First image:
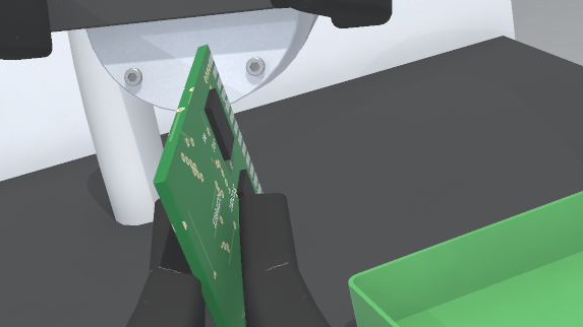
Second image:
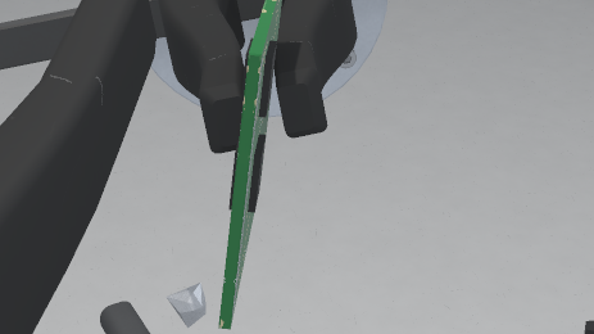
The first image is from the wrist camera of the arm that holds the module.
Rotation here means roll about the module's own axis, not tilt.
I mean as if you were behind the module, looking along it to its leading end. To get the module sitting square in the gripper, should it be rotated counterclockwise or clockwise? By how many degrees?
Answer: clockwise, 17°

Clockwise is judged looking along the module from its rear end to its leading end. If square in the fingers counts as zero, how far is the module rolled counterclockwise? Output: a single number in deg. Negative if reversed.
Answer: 17
